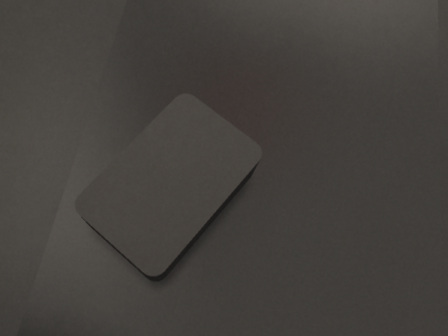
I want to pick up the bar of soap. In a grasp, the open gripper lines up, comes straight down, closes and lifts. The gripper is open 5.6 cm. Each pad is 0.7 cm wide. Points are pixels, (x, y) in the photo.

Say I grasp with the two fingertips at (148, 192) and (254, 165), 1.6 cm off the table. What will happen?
A finger hits the bar of soap on the way in.
